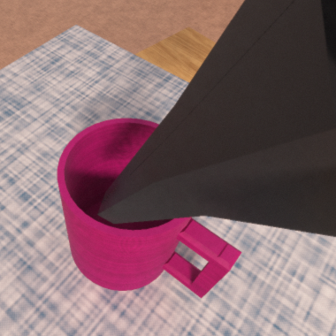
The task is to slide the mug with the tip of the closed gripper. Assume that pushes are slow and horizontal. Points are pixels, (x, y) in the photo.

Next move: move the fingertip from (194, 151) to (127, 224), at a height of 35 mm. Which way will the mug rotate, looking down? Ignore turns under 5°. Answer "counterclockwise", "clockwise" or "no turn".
no turn
